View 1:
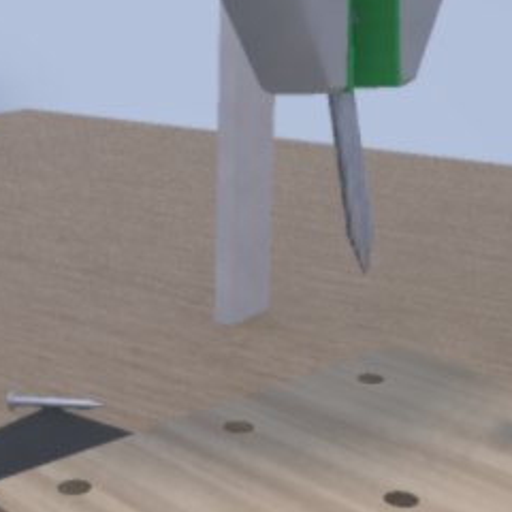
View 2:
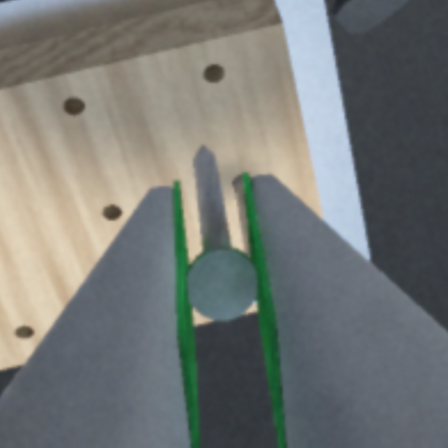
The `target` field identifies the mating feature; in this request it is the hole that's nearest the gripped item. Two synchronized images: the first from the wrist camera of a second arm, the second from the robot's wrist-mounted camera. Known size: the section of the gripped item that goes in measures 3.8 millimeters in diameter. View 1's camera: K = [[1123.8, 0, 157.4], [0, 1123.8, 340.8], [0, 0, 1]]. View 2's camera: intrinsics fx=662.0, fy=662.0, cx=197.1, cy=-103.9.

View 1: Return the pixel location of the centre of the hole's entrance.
(370, 378)
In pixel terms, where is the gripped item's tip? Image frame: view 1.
(365, 273)
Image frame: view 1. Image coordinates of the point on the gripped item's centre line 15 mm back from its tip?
(351, 171)
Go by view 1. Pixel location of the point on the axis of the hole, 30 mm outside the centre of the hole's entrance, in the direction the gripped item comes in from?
(383, 187)
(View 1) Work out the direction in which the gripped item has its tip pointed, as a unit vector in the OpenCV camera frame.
[0.15, 0.99, 0.08]
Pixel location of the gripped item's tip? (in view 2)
(202, 146)
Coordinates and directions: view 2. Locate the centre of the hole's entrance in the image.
(214, 73)
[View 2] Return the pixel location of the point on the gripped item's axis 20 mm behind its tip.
(211, 207)
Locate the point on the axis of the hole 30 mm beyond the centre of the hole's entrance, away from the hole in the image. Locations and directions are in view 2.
(232, 190)
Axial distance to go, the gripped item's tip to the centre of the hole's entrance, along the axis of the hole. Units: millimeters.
18 mm
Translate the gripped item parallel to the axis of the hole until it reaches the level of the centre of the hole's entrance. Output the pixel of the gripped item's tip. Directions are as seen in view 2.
(195, 82)
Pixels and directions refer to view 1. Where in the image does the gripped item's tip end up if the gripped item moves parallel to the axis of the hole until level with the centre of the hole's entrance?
(358, 386)
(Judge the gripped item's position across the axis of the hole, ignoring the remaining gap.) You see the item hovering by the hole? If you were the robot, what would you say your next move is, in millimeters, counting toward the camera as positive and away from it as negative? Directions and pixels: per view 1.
-4 mm
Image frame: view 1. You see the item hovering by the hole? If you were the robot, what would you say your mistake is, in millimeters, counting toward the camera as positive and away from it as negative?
+4 mm
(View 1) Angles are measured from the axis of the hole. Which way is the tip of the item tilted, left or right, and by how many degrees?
Right, 11.3 degrees
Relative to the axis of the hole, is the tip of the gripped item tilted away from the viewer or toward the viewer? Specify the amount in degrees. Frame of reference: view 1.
toward, 13.2°
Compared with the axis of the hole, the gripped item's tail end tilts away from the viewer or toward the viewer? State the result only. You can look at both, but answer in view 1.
away
